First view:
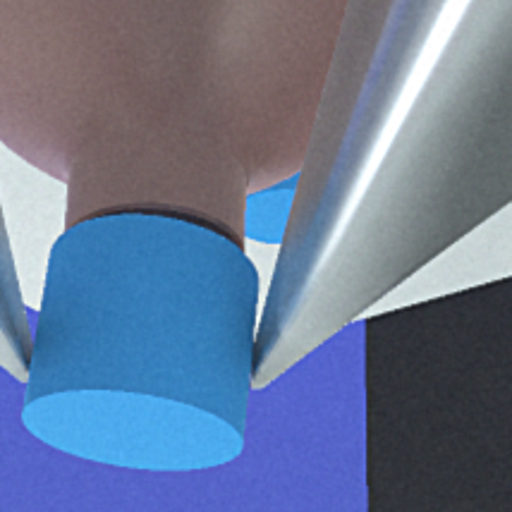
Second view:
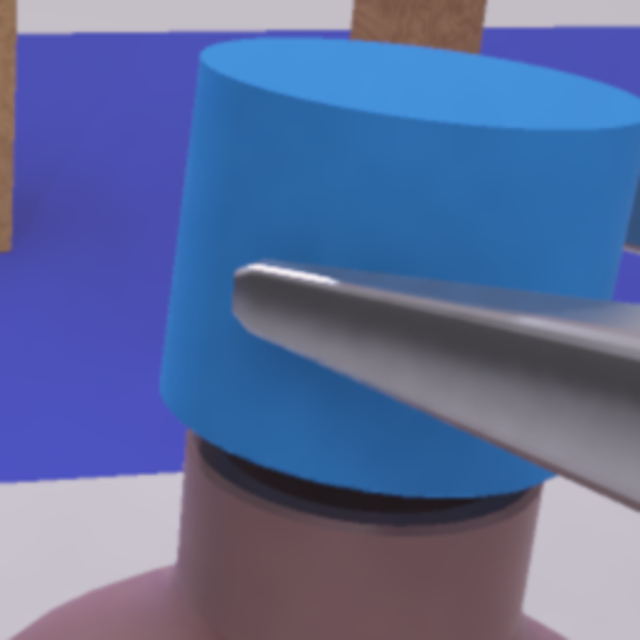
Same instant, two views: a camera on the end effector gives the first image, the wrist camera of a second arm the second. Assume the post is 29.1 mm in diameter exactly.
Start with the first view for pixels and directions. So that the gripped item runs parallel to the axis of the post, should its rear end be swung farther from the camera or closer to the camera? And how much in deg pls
1° farther
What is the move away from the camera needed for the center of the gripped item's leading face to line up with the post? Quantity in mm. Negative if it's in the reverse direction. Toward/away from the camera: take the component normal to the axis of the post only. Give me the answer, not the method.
-0.1
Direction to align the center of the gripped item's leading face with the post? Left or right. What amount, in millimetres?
0.2 mm left
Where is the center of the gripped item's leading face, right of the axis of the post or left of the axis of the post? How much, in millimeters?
0.2 mm right
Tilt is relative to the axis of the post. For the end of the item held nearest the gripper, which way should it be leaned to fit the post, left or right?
right
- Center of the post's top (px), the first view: (154, 256)
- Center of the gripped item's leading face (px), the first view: (154, 274)
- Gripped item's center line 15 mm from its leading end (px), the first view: (142, 360)
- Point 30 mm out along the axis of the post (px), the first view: (145, 435)
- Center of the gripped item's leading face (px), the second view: (364, 411)
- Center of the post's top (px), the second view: (363, 444)
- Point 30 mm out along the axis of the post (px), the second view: (406, 85)
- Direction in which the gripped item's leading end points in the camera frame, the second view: [-0.09, 0.93, 0.36]
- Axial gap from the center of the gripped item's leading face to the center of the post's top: 3.0 mm
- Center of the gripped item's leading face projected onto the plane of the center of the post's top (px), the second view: (360, 444)
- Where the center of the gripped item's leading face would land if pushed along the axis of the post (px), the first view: (155, 257)
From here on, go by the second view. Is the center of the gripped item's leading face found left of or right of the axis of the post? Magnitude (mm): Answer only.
0.2 mm left
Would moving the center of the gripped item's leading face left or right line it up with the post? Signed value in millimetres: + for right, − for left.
0.2
